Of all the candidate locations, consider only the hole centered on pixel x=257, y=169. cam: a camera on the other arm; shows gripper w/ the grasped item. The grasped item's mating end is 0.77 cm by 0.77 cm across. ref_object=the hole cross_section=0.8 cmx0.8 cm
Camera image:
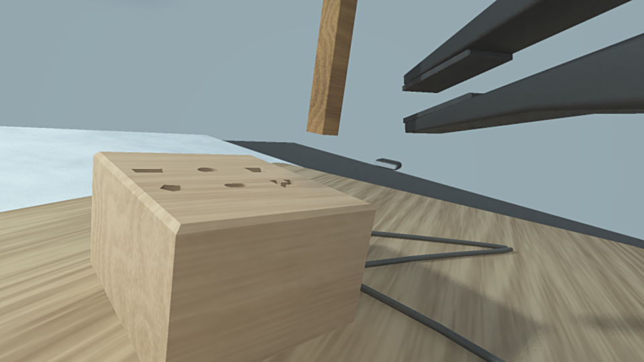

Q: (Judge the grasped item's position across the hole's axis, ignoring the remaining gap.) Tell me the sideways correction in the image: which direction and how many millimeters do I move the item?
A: Left, 21.6 mm
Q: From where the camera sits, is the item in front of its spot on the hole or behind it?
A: in front
